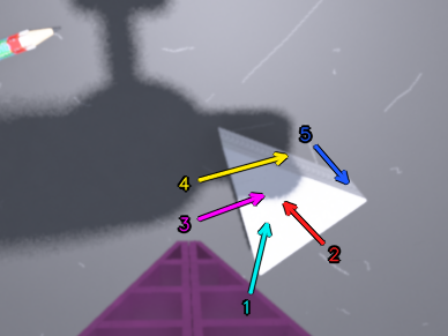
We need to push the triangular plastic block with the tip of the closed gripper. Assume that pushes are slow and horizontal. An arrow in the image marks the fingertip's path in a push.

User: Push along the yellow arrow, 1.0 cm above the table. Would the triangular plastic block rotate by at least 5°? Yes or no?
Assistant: Yes
